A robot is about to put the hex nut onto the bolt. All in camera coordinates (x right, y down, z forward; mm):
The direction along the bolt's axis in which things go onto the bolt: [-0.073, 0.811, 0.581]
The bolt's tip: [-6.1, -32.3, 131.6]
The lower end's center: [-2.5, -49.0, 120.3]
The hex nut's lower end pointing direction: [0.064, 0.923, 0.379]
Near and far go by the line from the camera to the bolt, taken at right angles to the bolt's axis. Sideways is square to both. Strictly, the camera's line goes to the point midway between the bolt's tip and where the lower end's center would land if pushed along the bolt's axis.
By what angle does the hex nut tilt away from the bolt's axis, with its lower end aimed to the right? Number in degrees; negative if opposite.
8

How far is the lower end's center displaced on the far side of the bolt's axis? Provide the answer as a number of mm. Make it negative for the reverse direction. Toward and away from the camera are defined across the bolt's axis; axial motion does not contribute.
0.6

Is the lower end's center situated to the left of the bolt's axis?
no

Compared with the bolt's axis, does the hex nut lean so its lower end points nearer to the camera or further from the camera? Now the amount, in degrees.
nearer, 13°
